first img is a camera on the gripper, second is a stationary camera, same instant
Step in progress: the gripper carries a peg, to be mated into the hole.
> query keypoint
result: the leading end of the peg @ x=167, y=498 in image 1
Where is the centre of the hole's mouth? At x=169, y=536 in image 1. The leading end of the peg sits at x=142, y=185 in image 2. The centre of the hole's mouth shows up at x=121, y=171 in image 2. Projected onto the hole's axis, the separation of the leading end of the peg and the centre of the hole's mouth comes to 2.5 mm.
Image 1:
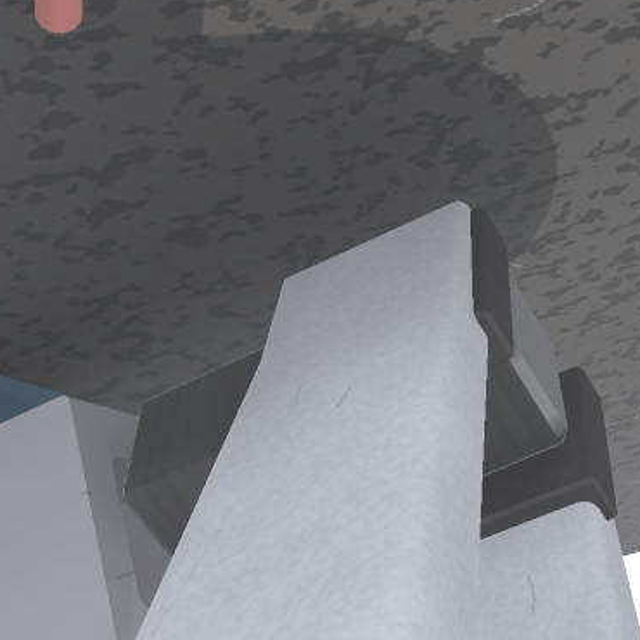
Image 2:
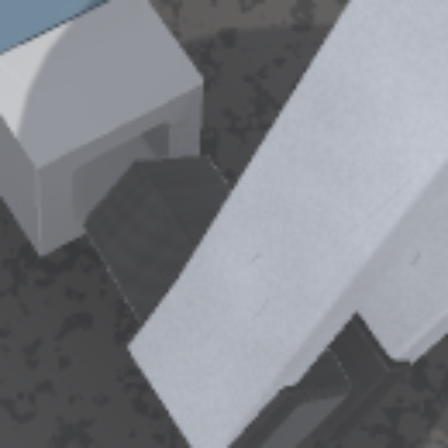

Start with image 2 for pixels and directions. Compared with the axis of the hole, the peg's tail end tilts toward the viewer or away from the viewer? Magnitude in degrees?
1 degree away

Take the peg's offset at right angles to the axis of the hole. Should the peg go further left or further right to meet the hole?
left

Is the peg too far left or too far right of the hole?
right

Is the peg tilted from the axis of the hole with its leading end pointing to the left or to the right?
Right

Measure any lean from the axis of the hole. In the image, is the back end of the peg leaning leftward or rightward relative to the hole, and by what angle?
Leftward, 3°

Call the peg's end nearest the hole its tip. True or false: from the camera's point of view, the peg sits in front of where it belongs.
False

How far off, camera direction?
4.2 mm too far from the camera.
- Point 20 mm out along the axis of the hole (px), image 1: x=311, y=477
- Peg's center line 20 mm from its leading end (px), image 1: x=312, y=434
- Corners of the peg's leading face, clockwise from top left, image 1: x=140, y=413, x=208, y=497, x=195, y=586, x=121, y=500
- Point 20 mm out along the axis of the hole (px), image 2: x=184, y=265
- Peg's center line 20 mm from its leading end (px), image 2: x=201, y=282
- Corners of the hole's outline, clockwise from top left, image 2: x=72, y=169, x=170, y=119, x=167, y=173, x=73, y=222
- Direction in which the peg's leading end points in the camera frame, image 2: [-0.48, -0.76, 0.45]
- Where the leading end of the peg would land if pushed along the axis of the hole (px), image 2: x=135, y=174
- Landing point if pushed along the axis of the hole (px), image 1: x=150, y=505
